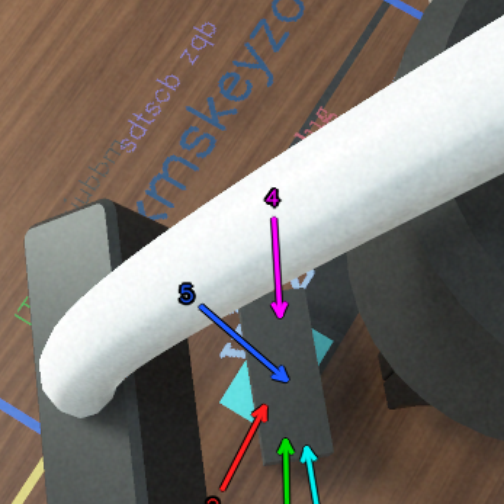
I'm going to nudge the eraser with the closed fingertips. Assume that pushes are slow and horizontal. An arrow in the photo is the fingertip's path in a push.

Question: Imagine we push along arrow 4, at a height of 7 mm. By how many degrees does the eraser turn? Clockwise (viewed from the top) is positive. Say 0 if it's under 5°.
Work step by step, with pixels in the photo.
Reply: The push goes from (274, 219) to (280, 315).
In the photo, it goes mostly down.
The center of mass is at (283, 376).
The push's line passes through the center of mass.
Pushing down, through the center of mass, slides it with almost no turn.
Answer: 0
